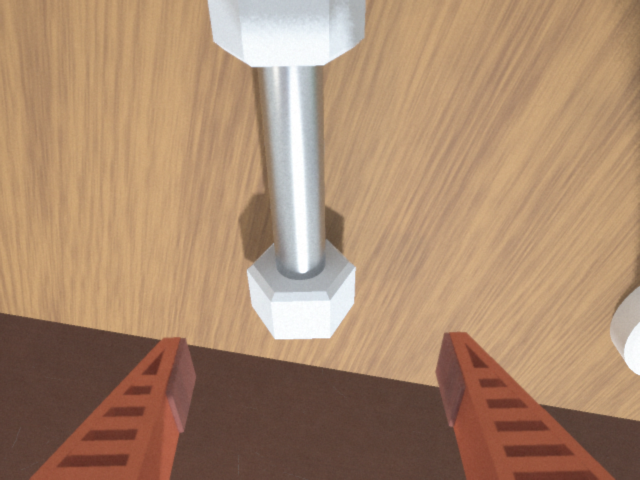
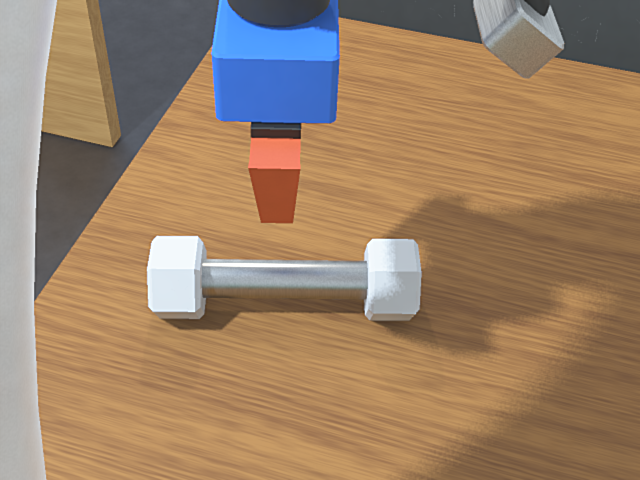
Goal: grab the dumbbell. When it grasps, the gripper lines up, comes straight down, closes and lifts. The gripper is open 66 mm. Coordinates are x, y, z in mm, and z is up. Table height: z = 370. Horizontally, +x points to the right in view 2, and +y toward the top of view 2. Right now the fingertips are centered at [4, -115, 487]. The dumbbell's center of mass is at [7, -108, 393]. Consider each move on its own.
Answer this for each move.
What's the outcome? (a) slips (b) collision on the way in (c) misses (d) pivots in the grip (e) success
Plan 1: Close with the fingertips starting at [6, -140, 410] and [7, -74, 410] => c
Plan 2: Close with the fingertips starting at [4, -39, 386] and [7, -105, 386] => b
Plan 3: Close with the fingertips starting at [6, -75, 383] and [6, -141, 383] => e
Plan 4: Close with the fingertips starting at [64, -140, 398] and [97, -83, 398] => a
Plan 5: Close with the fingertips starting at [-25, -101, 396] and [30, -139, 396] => b
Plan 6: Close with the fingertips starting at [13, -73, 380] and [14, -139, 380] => e
